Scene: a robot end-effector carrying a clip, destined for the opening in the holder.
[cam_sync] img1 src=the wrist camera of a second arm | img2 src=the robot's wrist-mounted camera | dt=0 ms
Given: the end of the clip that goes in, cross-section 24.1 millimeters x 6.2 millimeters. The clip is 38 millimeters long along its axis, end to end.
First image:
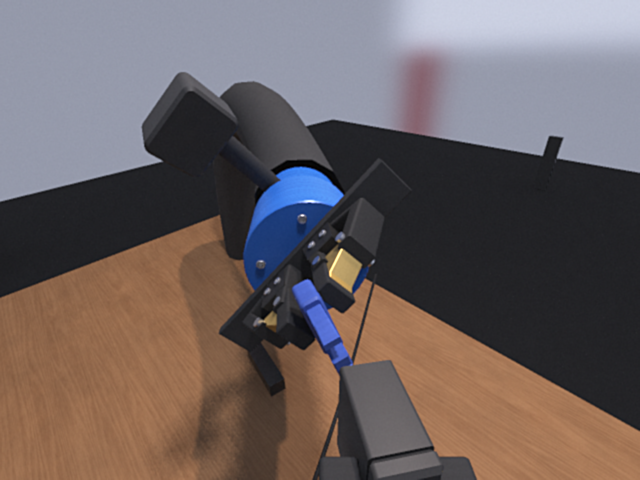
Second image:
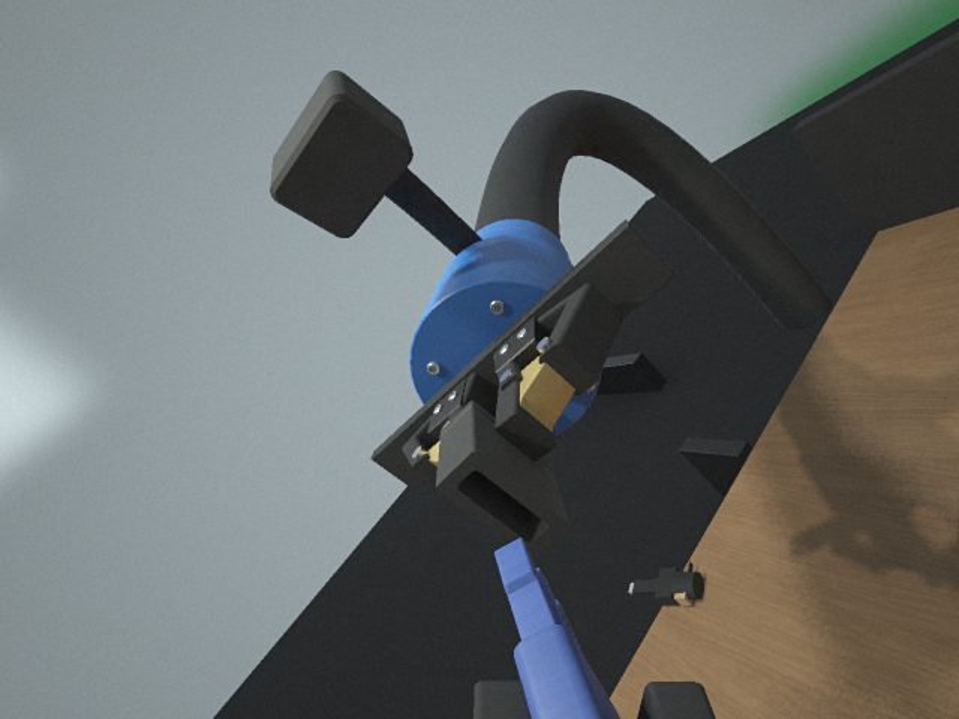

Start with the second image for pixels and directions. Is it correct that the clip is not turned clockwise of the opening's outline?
No
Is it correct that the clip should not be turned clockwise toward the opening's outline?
Yes
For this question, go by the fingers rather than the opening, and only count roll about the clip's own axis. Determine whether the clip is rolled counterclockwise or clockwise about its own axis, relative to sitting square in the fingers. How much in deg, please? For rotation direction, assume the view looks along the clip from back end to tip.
Counterclockwise, 26.1°
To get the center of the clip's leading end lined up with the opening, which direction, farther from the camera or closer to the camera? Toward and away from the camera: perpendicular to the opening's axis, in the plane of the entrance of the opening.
Closer
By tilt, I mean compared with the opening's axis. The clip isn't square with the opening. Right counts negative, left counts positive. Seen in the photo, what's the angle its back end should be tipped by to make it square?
9.1°
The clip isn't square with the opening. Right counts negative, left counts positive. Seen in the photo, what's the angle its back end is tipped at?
-9.1°
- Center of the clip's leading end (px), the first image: (343, 363)
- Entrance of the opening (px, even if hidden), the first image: (362, 405)
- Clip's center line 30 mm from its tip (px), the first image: (317, 316)
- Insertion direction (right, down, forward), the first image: [0.19, 0.43, -0.88]
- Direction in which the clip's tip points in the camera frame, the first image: [0.30, 0.32, -0.90]
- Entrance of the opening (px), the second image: (503, 507)
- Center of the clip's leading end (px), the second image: (529, 580)
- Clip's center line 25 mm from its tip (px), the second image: (574, 699)
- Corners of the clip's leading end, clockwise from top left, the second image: (493, 552), (521, 537), (561, 605), (536, 619)
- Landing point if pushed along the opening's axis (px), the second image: (518, 516)
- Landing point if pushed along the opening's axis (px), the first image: (360, 416)
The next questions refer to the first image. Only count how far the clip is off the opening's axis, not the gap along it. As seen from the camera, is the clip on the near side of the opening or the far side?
far
